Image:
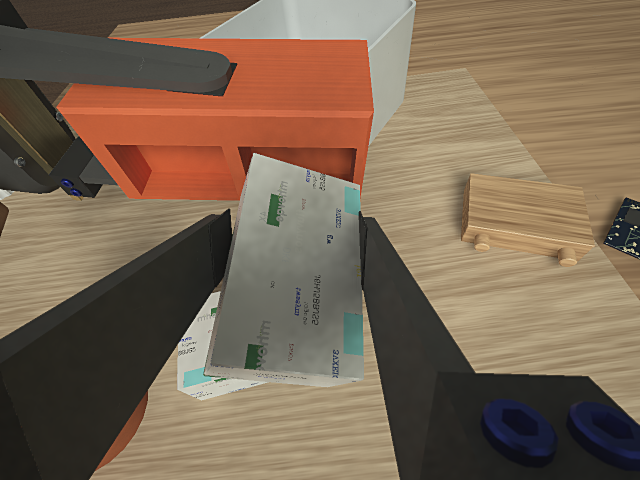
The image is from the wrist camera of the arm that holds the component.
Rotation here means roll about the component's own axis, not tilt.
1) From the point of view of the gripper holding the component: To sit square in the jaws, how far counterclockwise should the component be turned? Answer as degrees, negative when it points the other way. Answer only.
22

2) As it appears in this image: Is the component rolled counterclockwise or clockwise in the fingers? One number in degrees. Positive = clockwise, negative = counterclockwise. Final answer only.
22

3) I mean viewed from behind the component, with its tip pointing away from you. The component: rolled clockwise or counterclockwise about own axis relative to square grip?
clockwise

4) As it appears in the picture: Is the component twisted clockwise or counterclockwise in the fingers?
clockwise

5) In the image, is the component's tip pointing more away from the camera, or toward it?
away
